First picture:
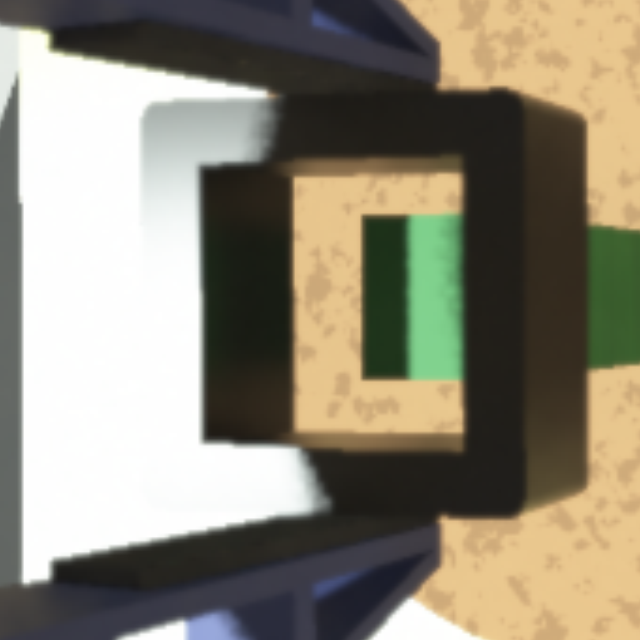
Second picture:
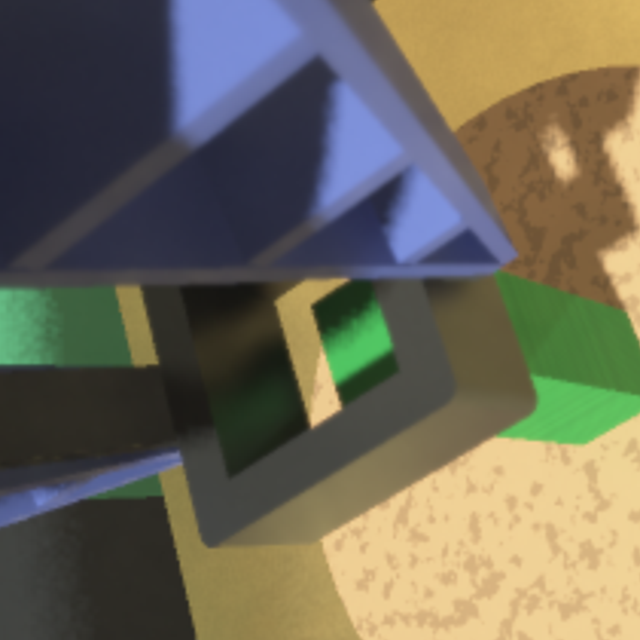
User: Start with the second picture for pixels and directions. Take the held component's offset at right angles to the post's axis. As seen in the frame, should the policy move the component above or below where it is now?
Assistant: Above
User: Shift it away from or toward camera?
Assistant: Away
